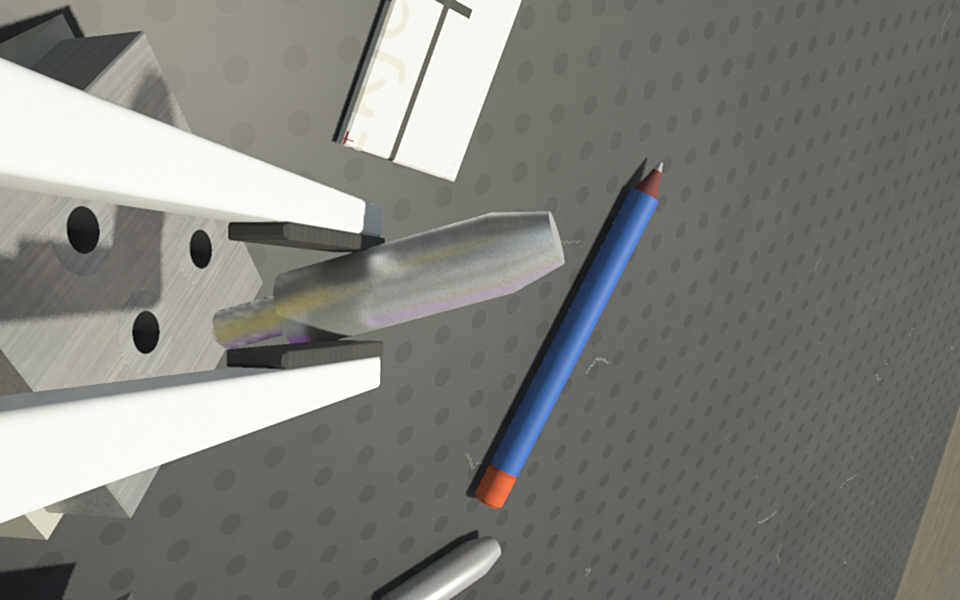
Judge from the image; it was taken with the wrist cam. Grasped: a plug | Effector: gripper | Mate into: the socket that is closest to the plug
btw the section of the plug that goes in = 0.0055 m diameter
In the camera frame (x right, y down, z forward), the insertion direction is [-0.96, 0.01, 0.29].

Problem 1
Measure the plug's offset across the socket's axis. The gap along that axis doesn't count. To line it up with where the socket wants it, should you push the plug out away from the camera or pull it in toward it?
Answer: Push out

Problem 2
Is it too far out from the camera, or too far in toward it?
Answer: Too far in toward the camera, 4 mm.

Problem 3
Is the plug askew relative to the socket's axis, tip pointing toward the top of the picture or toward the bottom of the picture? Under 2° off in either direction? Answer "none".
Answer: down

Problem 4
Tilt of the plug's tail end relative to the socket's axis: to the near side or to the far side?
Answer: far side

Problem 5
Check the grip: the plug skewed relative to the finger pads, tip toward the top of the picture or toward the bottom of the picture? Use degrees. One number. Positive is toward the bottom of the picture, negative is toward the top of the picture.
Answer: +15
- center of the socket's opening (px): (145, 332)
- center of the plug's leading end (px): (218, 331)
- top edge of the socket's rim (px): (146, 310)
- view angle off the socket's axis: 53°
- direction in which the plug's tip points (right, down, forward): [-0.95, 0.25, 0.20]
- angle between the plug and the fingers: 95°
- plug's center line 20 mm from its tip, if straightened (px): (354, 331)
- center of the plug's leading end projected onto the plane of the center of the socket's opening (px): (128, 331)
